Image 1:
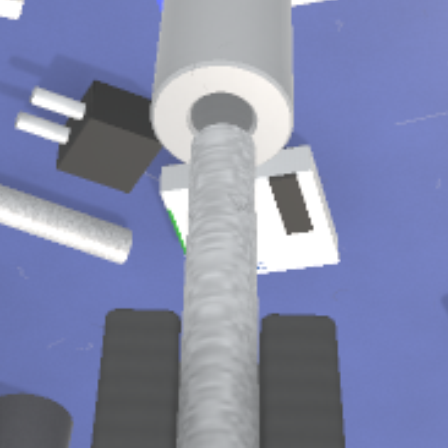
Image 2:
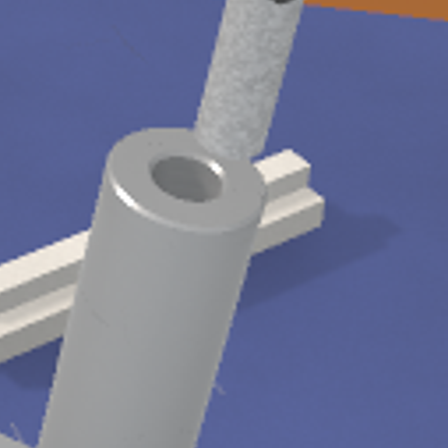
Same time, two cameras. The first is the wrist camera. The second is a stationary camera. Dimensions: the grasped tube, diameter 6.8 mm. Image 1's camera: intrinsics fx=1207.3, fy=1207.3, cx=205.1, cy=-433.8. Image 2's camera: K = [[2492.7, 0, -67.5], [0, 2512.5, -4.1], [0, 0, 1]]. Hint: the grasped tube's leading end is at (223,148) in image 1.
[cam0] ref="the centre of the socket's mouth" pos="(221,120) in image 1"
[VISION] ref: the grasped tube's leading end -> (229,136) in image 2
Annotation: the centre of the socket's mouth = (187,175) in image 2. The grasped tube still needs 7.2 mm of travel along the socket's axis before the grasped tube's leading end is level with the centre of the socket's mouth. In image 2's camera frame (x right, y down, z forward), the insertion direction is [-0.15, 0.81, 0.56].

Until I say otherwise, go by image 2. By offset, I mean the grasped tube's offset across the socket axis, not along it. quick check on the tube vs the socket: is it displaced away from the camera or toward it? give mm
toward the camera, 1.8 mm

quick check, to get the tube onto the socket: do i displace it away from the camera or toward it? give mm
away from the camera, 1.8 mm
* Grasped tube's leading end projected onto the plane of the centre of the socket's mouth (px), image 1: (225,96)
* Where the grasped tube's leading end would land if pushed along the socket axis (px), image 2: (213,194)

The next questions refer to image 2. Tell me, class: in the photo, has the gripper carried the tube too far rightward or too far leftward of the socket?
It has carried it too far rightward.

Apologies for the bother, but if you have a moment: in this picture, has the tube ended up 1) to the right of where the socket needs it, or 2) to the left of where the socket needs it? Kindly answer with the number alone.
1
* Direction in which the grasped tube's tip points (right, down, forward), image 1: [0.03, -0.35, 0.94]
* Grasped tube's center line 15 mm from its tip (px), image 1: (221,278)

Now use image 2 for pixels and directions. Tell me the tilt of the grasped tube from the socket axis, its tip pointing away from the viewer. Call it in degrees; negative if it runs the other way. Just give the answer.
1
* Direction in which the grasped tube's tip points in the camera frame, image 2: [-0.14, 0.81, 0.57]
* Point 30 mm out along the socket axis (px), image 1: (209,386)
